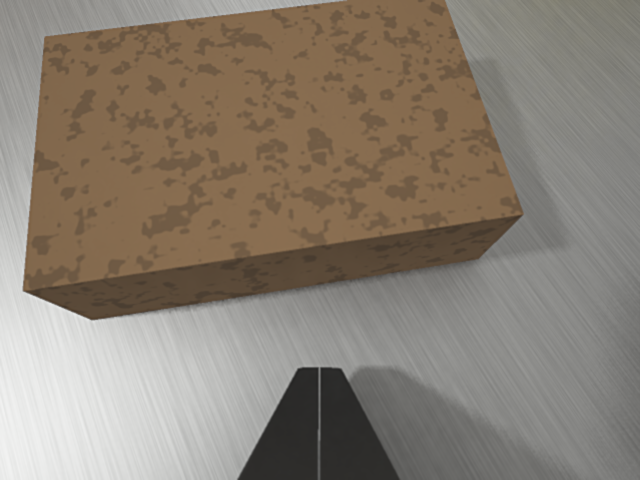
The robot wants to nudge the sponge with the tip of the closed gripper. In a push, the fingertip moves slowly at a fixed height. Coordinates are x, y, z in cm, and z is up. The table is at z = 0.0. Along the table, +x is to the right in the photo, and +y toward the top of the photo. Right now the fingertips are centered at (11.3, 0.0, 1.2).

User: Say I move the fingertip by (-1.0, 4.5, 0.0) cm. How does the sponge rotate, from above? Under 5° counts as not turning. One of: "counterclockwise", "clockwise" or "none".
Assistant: none

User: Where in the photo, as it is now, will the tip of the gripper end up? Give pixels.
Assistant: (277, 178)

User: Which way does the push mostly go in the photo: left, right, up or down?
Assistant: up

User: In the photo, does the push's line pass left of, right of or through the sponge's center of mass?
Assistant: Through it

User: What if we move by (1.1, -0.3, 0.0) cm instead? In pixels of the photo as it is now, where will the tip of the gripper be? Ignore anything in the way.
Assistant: (376, 393)

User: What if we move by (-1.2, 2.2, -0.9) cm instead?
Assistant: (267, 284)

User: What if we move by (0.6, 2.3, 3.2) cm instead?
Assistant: (360, 201)
